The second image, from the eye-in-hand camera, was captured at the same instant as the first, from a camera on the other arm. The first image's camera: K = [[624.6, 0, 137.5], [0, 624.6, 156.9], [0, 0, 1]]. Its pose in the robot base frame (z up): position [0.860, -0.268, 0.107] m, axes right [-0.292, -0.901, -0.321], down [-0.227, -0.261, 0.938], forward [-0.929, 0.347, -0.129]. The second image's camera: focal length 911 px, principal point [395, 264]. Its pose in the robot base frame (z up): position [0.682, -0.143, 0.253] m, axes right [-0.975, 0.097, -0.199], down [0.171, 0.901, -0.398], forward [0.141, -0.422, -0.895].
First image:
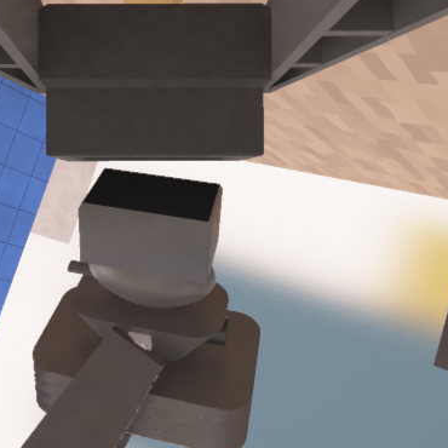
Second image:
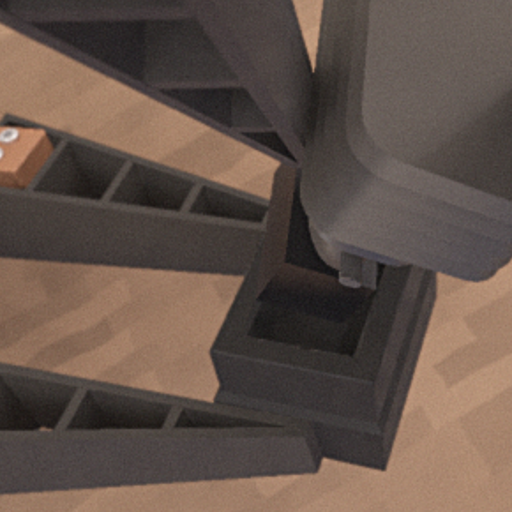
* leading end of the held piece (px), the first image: [152, 192]
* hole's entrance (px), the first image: [153, 158]
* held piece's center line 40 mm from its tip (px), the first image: [149, 325]
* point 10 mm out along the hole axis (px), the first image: [153, 201]
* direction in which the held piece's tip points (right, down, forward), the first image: [0.01, -0.88, -0.47]
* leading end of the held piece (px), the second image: [304, 250]
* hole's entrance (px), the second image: [325, 277]
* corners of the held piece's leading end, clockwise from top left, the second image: [272, 180], [347, 205], [337, 323], [255, 300]
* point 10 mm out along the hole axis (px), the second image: [320, 245]
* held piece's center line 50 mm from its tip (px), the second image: [424, 98]
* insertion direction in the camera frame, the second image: [0.03, 0.66, 0.75]
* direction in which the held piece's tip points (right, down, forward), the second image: [-0.46, 0.47, 0.76]
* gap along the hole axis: 7.9 mm
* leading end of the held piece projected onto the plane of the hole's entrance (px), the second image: [308, 275]
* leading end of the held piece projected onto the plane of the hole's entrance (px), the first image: [152, 158]

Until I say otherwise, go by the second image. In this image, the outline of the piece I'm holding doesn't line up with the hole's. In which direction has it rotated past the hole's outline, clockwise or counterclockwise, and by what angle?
Counterclockwise, 14°.

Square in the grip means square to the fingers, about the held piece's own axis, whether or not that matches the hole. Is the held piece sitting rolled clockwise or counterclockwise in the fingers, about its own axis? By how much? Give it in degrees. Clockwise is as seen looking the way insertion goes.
clockwise, 2°

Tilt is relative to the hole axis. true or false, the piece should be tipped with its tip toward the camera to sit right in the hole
true

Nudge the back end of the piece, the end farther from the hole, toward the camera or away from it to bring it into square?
Away from it

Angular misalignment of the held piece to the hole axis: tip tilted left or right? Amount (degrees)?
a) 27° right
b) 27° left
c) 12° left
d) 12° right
b

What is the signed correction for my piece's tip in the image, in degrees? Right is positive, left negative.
27°

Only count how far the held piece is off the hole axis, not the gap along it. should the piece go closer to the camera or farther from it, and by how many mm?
closer to the camera, 1.3 mm
